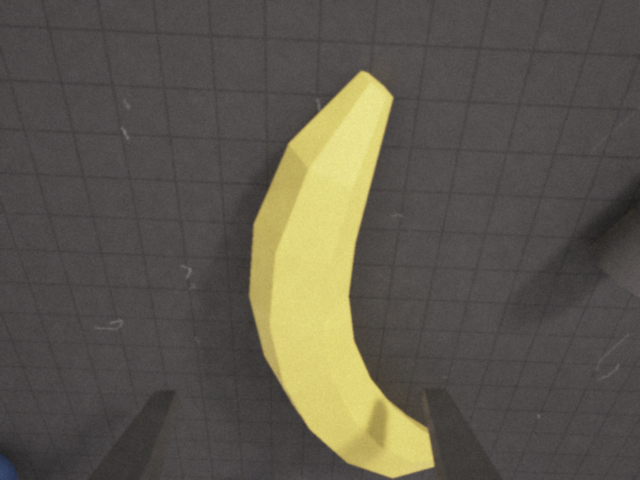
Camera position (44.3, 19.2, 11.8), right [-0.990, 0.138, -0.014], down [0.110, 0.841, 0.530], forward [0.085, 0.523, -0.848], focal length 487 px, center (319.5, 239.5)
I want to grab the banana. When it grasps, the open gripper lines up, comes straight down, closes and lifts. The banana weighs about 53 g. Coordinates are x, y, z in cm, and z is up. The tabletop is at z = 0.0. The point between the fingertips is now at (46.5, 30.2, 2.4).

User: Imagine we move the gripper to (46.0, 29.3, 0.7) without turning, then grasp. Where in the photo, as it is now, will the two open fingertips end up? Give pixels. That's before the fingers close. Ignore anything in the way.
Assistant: (201, 331) and (430, 329)

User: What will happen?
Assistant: It's held firmly, and lifts cleanly.
